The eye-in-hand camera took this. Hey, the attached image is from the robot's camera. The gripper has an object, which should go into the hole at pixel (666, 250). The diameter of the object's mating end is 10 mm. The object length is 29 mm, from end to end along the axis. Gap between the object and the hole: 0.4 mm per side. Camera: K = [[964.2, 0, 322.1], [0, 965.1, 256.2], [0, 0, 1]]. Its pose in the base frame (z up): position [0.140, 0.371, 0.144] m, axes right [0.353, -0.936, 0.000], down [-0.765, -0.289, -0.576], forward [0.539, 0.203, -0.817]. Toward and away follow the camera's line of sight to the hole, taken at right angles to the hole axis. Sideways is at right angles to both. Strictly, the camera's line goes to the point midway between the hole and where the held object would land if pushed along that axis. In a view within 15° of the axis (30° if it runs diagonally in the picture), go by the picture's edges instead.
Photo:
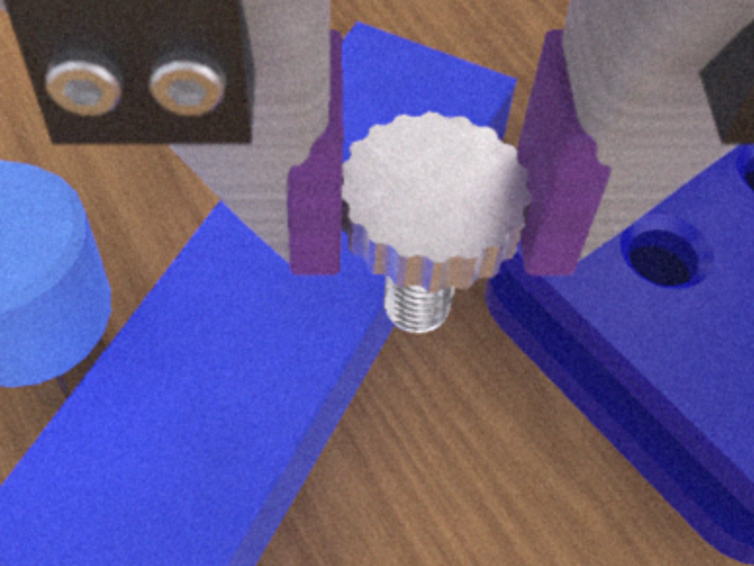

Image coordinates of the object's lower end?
(416, 306)
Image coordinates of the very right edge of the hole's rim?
(701, 261)
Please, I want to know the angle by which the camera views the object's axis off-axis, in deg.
33°
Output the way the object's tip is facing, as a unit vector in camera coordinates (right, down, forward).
[0.00, 0.58, 0.82]
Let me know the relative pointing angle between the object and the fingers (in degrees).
0°
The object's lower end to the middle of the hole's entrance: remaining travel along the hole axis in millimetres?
1.3 mm
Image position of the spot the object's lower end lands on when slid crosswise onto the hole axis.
(669, 245)
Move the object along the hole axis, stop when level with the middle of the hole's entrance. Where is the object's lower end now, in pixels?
(415, 310)
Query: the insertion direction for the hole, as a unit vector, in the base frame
[0.00, 0.00, -1.00]
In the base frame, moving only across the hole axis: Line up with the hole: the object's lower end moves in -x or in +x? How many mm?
+x, 24.4 mm
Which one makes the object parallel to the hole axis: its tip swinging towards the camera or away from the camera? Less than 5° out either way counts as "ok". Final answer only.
ok
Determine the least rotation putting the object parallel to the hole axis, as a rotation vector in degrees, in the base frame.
[0, 0, 0]
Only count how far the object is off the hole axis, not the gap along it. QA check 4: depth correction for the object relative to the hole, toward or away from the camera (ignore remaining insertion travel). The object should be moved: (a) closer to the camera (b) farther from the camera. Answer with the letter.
b
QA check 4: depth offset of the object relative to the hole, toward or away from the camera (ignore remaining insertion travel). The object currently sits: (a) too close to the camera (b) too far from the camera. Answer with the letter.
a
